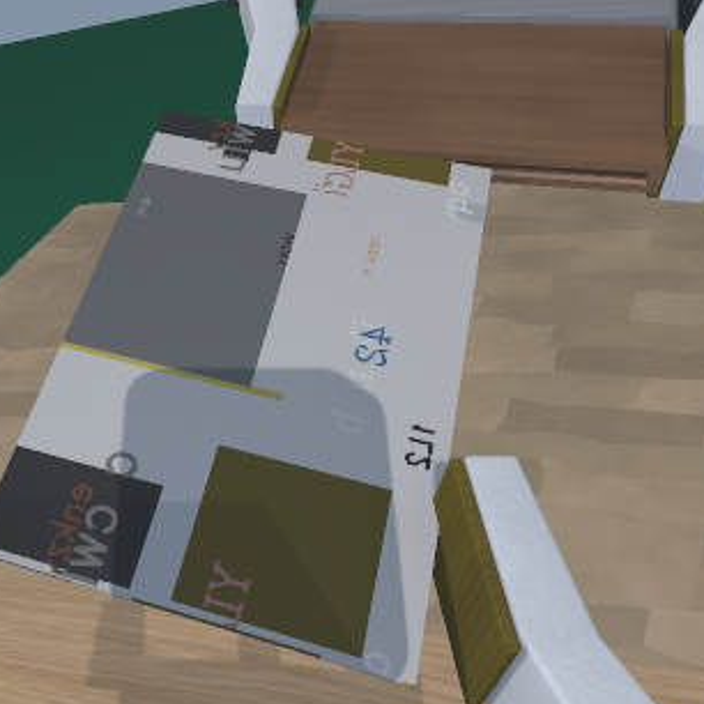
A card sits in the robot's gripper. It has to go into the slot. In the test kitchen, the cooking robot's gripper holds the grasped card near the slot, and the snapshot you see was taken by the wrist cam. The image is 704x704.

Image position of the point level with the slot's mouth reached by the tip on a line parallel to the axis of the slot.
(322, 139)
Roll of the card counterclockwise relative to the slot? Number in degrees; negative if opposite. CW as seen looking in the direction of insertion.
-9.1
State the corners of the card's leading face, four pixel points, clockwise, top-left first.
(173, 110), (482, 166), (481, 171), (173, 114)
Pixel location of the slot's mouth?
(455, 166)
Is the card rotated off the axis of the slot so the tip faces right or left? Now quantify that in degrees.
0.0°
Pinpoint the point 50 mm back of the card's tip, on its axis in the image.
(251, 375)
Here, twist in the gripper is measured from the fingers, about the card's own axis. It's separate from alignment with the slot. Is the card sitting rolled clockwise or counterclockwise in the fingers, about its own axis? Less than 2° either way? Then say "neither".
neither
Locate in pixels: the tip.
(322, 139)
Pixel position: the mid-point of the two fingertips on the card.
(206, 493)
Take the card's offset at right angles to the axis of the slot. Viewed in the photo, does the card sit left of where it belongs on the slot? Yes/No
Yes
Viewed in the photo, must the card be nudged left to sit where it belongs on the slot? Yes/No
No
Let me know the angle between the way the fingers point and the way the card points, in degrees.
19.5°
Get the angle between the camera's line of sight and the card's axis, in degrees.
40.5°
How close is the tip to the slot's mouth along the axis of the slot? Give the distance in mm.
0.1 mm
